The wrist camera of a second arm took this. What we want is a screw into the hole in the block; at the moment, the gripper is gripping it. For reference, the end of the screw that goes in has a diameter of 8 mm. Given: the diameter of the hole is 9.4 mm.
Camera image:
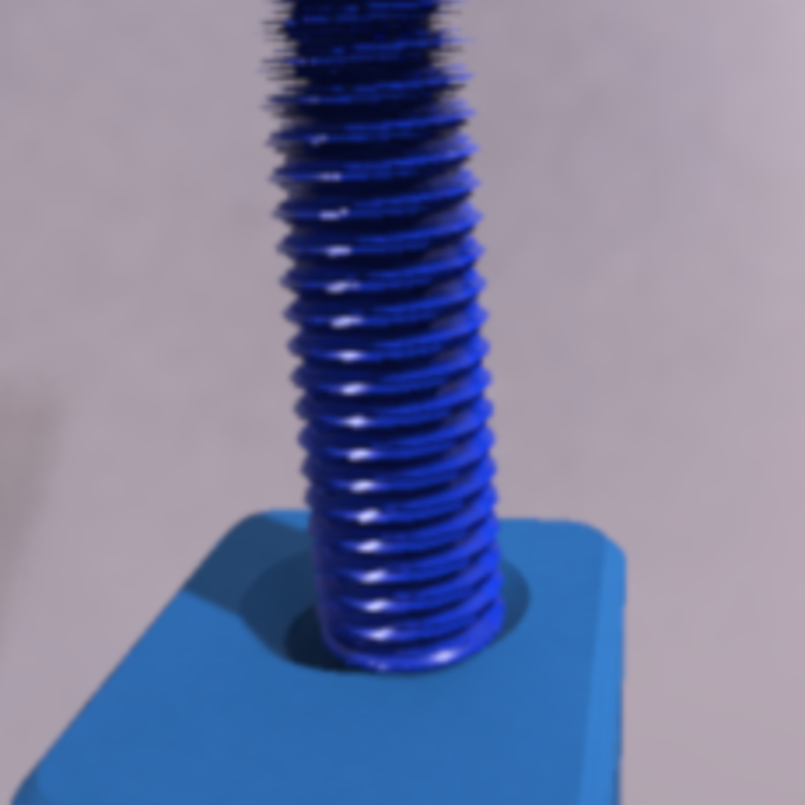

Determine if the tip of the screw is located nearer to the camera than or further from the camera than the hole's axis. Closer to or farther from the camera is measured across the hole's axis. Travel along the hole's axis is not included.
nearer
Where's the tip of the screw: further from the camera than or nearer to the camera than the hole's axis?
nearer
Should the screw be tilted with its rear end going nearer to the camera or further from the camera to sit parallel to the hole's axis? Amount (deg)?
0°
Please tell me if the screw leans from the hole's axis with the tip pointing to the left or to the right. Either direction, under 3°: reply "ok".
ok
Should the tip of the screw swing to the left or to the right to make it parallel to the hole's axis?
left
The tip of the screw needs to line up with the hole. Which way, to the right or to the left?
left
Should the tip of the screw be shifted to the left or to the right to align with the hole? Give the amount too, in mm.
left, 1 mm
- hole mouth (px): [385, 596]
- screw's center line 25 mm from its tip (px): [360, 6]
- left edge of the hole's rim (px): [281, 603]
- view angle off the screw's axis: 61°
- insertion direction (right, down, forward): [0.02, 0.94, 0.34]
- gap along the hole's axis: 0 mm
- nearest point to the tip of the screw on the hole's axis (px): [385, 591]
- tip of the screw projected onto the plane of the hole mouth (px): [413, 632]
